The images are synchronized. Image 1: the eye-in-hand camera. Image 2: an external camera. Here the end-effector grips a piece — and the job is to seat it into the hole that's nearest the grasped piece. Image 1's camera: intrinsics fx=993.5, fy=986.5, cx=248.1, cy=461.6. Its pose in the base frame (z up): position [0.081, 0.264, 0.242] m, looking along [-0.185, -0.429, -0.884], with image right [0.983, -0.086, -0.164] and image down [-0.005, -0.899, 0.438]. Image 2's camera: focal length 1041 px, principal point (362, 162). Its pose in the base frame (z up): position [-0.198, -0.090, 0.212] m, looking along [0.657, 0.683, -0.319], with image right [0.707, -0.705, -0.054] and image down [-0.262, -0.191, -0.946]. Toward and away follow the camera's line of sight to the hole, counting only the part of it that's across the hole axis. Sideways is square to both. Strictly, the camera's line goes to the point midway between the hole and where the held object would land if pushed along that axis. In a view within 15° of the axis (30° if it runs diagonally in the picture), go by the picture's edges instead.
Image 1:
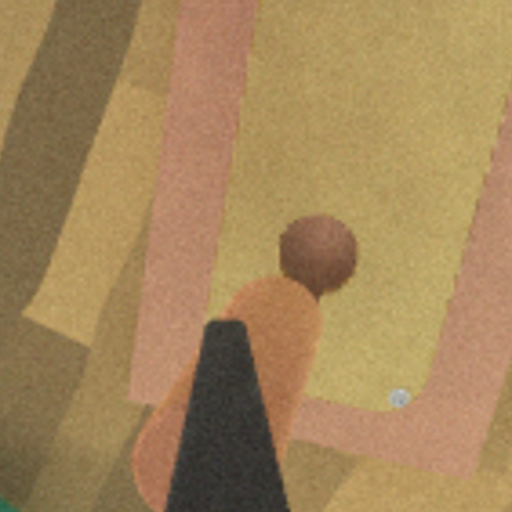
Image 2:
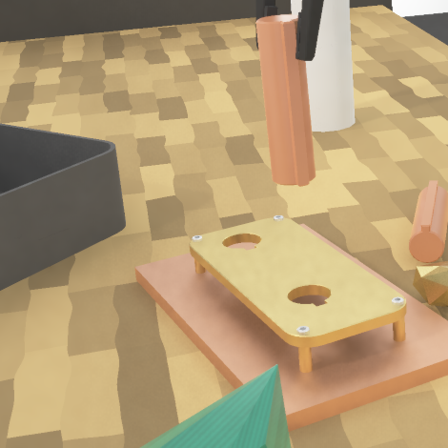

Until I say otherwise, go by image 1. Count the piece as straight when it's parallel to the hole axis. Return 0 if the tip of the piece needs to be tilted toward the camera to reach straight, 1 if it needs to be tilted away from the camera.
0
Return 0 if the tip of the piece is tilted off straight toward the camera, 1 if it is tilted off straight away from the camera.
1
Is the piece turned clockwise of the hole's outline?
Yes.
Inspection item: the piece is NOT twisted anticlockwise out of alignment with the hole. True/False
True
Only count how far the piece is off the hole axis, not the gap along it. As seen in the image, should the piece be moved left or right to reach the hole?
Right
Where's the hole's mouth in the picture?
(317, 255)
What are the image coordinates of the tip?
(274, 323)
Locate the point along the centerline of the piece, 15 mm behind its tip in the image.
(262, 348)
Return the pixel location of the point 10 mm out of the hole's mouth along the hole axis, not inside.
(312, 267)
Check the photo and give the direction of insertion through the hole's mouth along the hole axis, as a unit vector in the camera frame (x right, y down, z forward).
[0.16, -0.44, 0.88]
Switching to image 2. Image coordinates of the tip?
(294, 179)
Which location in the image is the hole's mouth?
(309, 293)
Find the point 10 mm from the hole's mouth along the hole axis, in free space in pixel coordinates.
(307, 271)
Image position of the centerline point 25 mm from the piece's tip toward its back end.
(288, 118)
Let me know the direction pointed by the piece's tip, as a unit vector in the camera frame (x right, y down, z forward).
[0.07, 0.96, 0.29]
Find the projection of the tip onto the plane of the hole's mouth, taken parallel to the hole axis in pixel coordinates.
(303, 295)
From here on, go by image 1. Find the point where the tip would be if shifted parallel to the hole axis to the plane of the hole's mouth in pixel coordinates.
(306, 252)
